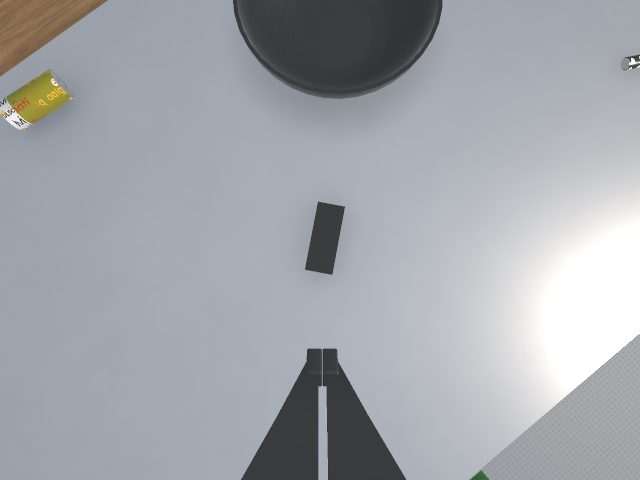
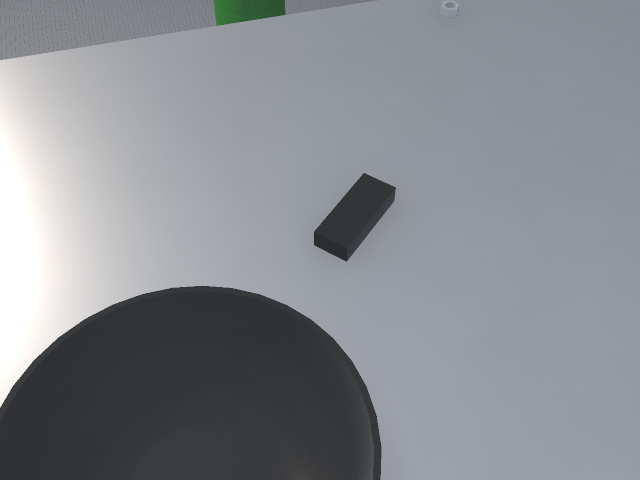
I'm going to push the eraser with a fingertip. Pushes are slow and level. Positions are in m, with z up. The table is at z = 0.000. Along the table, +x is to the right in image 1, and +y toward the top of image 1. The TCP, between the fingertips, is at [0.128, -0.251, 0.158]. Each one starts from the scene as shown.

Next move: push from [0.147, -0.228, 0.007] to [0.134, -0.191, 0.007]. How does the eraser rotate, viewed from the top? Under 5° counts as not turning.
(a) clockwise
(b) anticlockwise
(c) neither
a

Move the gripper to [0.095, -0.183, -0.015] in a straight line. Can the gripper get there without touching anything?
No.

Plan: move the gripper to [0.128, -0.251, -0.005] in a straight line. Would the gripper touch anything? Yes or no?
Yes

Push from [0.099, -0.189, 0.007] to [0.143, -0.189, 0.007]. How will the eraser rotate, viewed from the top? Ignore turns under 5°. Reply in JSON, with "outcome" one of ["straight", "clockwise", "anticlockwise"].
{"outcome": "anticlockwise"}

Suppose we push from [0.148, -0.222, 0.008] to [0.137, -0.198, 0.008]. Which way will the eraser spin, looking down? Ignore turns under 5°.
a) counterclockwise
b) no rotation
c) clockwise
c

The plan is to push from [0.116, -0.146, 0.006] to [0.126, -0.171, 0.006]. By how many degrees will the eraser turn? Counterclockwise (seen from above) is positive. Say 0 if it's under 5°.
-22

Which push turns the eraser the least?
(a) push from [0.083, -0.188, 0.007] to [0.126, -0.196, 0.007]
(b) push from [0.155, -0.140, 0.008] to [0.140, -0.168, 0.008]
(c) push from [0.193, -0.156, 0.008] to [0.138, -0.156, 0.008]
(b)

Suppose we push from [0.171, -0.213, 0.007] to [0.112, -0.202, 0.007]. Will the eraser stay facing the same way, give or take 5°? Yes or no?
No

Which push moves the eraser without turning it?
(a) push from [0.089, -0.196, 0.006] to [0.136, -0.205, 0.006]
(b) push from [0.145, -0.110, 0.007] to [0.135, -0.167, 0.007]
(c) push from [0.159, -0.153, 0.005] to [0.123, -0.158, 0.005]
(b)
